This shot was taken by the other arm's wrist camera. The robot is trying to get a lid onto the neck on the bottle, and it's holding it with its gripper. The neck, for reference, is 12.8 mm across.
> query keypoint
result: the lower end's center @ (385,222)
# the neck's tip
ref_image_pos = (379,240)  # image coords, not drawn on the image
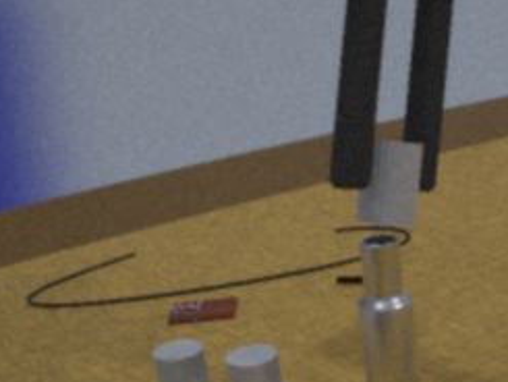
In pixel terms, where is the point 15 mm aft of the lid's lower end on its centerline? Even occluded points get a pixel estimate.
(389,175)
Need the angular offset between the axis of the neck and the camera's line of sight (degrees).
72.7
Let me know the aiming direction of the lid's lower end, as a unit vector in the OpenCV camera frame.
[-0.10, 0.99, 0.09]
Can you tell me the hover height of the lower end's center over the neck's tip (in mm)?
5
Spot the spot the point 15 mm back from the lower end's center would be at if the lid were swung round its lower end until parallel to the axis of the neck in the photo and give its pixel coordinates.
(380,176)
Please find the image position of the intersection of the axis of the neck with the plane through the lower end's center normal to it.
(377,225)
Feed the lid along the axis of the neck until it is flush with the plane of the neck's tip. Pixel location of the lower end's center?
(386,236)
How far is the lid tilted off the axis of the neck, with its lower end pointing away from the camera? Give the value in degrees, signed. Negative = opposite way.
-11.2
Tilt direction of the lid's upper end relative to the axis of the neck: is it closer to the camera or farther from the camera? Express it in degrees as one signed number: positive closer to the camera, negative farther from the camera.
-11.2
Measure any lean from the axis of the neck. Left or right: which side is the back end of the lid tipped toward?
Right
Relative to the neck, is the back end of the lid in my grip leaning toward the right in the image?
Yes
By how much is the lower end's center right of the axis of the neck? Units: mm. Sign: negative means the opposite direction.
3
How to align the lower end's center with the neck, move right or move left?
left
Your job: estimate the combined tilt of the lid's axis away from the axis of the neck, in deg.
15.5
